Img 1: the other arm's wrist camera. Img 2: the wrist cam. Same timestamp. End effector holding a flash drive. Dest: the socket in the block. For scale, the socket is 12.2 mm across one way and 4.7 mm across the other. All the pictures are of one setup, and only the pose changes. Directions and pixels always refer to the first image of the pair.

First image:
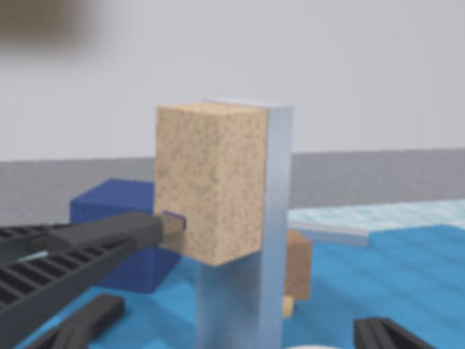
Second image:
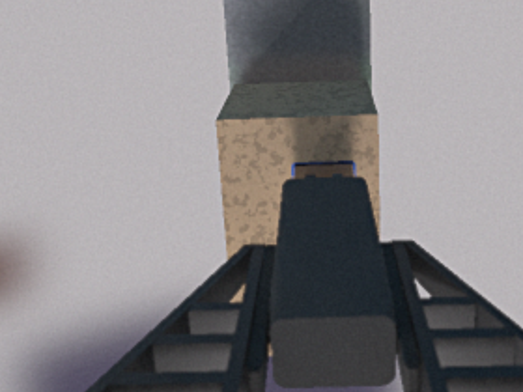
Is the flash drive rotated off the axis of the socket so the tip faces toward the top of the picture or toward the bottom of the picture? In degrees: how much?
0°

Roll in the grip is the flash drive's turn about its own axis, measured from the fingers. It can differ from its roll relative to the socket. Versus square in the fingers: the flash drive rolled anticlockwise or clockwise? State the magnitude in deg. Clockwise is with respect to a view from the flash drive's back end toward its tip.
0°

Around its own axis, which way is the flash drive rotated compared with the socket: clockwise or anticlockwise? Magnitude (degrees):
0°

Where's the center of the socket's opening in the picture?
[174, 220]

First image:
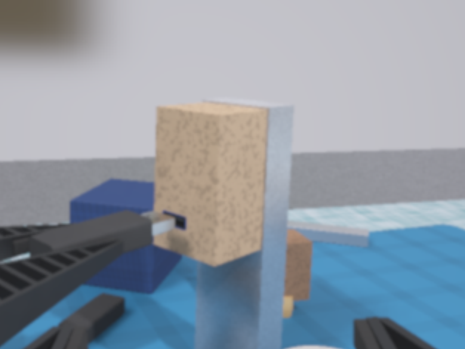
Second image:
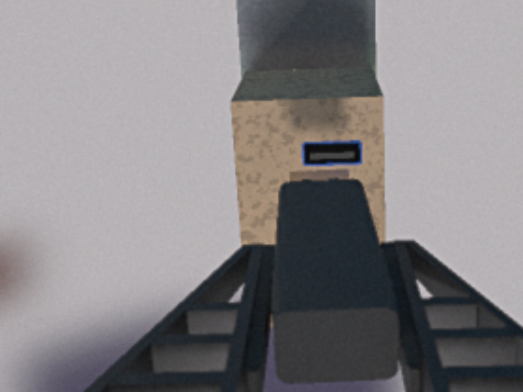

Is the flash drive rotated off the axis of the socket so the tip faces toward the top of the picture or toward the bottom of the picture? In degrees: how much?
up, 1°

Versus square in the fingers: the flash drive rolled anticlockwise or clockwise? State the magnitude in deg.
0°

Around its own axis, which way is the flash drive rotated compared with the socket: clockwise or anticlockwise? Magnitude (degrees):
0°

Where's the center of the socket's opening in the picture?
[174, 220]
